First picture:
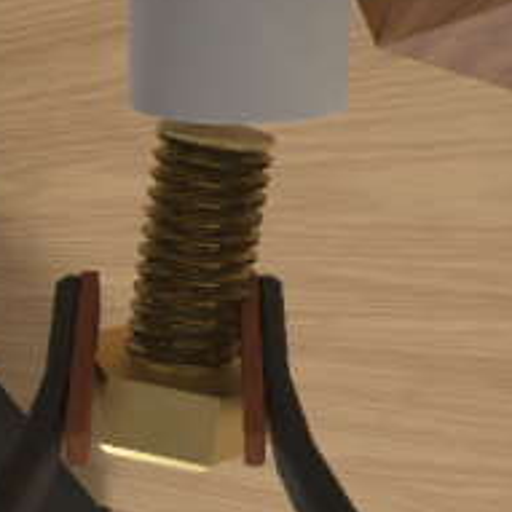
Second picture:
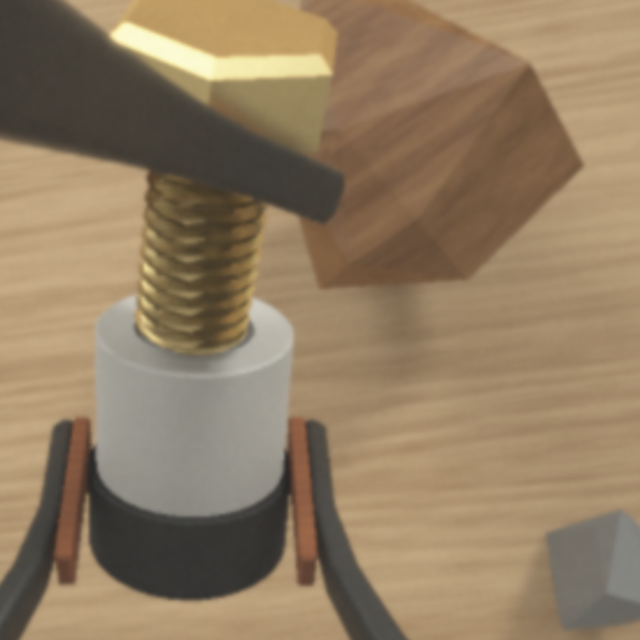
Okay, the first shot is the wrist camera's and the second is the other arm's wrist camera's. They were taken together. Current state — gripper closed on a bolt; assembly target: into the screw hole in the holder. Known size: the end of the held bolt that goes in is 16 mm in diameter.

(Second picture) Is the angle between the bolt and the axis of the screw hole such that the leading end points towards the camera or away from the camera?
Away
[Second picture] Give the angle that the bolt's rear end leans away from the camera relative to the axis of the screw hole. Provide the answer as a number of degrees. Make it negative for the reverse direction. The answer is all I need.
-8
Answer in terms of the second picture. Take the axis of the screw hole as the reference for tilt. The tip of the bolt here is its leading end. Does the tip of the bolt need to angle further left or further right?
Further right
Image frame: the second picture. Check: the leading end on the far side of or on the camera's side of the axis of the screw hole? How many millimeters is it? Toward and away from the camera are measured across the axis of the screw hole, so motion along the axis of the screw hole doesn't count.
Camera's side, 4.2 mm
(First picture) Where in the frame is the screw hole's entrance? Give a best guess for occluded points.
x=237, y=105
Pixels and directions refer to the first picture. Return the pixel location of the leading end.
x=217, y=129
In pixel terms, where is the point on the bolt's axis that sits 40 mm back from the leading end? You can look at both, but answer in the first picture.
x=171, y=419
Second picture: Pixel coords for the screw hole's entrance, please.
x=194, y=327
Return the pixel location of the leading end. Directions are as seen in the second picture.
x=191, y=324
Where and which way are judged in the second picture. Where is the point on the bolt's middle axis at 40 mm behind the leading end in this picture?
x=227, y=35
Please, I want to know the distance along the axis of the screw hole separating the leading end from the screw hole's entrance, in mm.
2.5 mm
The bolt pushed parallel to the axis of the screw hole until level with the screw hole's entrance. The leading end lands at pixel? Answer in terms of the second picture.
x=190, y=340
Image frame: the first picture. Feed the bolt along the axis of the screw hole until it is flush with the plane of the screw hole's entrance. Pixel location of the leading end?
x=217, y=109
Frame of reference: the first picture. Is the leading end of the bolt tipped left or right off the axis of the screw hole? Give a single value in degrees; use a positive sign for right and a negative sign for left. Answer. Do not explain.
+9
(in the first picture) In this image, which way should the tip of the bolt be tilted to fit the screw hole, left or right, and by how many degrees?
Left, 9 degrees
